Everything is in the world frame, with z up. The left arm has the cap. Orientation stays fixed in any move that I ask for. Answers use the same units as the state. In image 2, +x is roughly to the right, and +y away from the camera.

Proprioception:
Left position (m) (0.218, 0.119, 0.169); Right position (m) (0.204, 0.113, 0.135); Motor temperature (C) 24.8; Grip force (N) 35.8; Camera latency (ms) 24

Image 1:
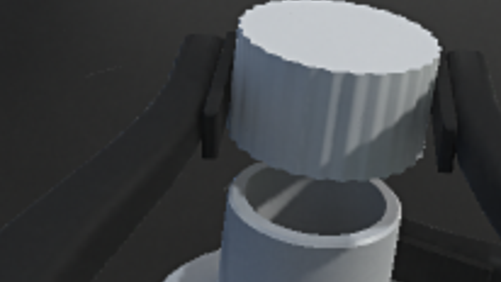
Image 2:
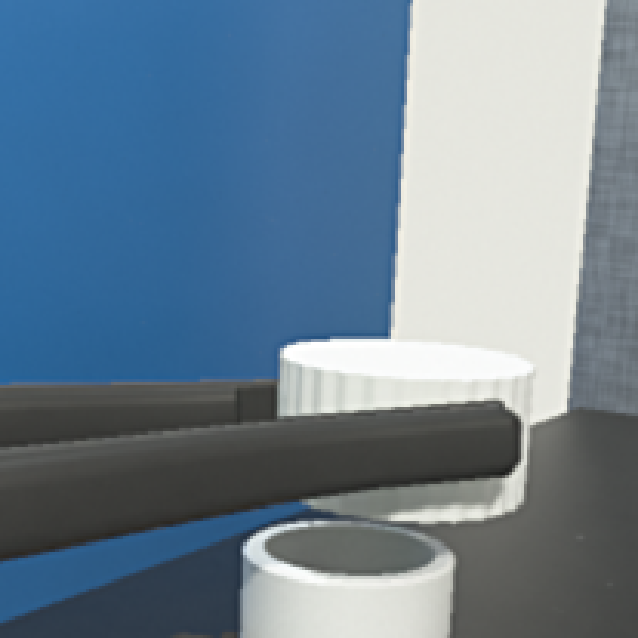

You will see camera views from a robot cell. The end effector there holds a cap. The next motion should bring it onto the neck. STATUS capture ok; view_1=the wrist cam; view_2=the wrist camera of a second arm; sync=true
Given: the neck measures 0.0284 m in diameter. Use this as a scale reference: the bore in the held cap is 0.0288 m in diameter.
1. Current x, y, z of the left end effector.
(0.218, 0.119, 0.169)
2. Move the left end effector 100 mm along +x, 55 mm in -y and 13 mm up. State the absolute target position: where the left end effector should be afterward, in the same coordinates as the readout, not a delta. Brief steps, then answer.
Now at (0.218, 0.119, 0.169)
Move by (0.100, -0.055, 0.013)
x: 0.218 + 0.100 = 0.318
y: 0.119 - 0.055 = 0.064
z: 0.169 + 0.013 = 0.182
So: (0.318, 0.064, 0.182)
